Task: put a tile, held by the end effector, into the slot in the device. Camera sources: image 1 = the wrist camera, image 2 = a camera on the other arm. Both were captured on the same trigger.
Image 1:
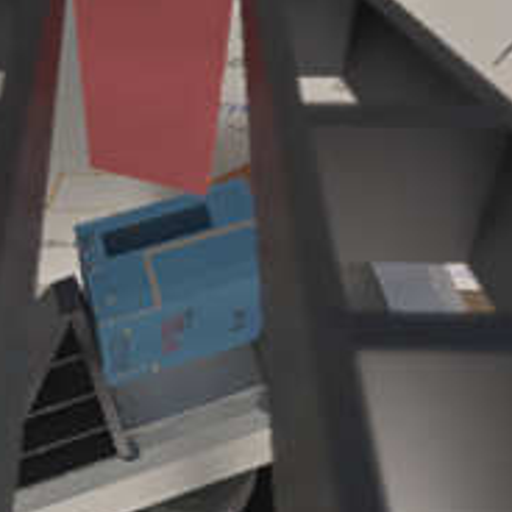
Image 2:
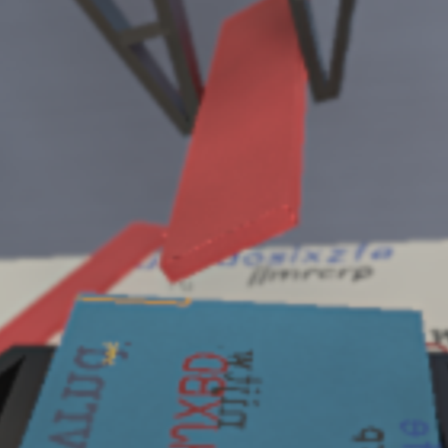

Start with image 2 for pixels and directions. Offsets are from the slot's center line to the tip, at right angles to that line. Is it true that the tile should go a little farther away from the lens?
Yes
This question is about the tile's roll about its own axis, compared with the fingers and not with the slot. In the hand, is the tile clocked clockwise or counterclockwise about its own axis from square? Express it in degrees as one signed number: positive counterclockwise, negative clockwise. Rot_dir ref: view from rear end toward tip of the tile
-14
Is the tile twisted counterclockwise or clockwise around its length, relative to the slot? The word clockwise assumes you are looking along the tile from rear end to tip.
clockwise
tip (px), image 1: [150, 172]
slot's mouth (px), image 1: [157, 230]
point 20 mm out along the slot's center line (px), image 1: [159, 183]
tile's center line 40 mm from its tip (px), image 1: [152, 31]
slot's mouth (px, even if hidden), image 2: [224, 386]
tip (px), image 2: [227, 246]
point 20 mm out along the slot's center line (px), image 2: [238, 286]
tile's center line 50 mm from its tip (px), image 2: [251, 97]
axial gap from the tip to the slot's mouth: 27.6 mm
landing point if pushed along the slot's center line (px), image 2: [206, 376]
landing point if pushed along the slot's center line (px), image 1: [149, 239]
